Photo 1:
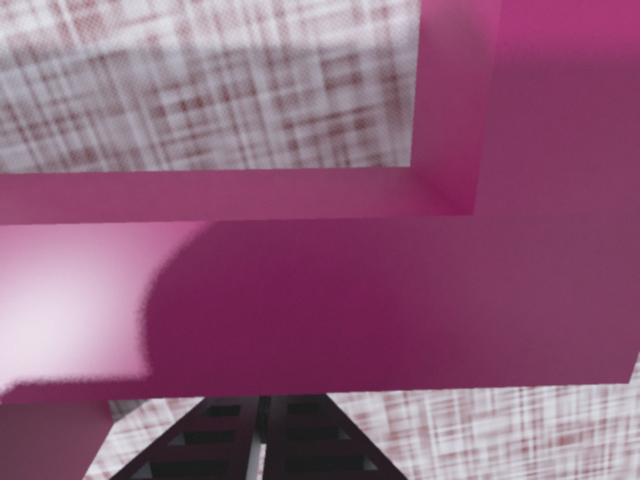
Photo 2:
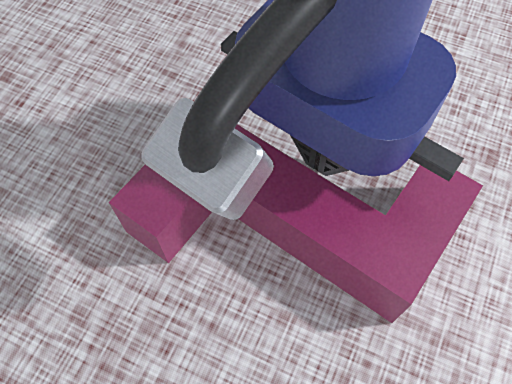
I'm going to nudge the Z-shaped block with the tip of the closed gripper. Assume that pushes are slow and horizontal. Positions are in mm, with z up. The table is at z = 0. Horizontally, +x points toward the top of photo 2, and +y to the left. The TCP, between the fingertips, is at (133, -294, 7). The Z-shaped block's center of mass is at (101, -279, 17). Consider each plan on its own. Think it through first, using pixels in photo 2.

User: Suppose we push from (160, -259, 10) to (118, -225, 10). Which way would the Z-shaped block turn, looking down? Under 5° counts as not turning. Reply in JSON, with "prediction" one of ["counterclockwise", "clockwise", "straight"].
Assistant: Center of mass: (294, 210)
Path: (253, 120) to (188, 186)
Looking along the push, its line passes 53 mm right of the center of mass.
Pushing on the right turns it counterclockwise.
Answer: {"prediction": "counterclockwise"}

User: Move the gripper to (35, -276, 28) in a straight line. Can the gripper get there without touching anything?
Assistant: Path of the gripper's tip: (320, 164) to (293, 345)
Height above the table: 7 mm to 28 mm
After 16 mm, a finger hits the Z-shaped block at (318, 173).
Answer: No

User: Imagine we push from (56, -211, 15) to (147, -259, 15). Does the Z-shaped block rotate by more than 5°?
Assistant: Center of mass: (294, 210)
Path: (147, 302) to (254, 134)
Looking along the push, its line passes 39 mm left of the center of mass.
Pushing on the left turns it clockwise.
Answer: Yes.
